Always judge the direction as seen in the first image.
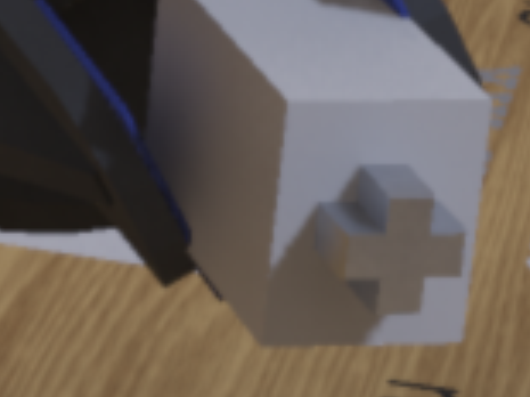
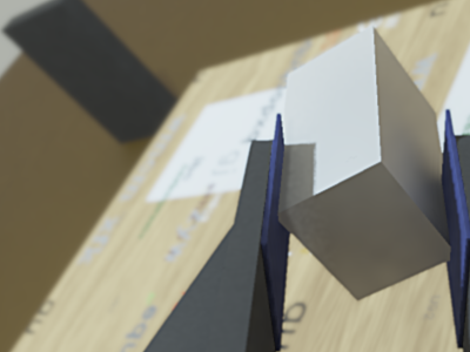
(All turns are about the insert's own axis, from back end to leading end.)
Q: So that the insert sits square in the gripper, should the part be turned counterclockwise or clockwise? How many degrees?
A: counterclockwise, 31.6°
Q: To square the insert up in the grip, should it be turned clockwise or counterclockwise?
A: counterclockwise
